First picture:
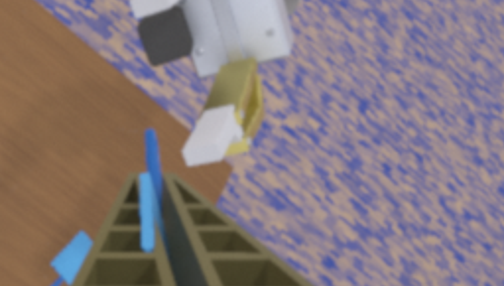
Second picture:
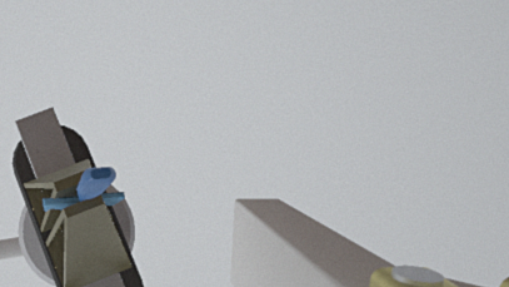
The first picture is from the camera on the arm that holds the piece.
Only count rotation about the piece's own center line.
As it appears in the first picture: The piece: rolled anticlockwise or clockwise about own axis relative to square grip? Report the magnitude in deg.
15.9° anticlockwise
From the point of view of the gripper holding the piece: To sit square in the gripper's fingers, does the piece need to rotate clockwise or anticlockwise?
Clockwise
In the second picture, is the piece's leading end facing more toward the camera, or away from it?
Toward
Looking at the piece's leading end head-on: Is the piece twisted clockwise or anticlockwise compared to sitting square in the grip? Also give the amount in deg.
15.9° clockwise
